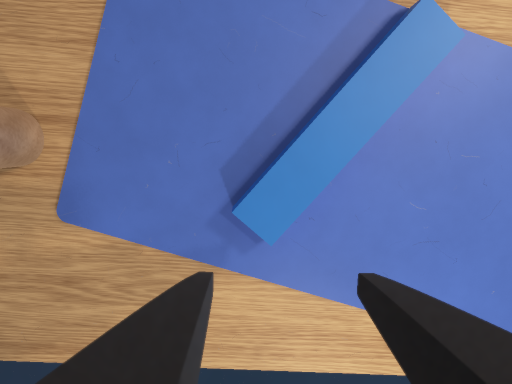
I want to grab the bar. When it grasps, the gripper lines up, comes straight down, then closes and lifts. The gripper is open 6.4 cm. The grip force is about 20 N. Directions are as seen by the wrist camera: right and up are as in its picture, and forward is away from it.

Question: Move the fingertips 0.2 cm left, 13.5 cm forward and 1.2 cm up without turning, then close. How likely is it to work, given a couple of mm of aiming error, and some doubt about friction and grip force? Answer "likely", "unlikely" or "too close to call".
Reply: unlikely

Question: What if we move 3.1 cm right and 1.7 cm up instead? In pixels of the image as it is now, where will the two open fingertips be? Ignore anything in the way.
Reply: [282, 244] and [425, 246]

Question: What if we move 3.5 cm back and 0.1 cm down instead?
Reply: [199, 316] and [389, 316]
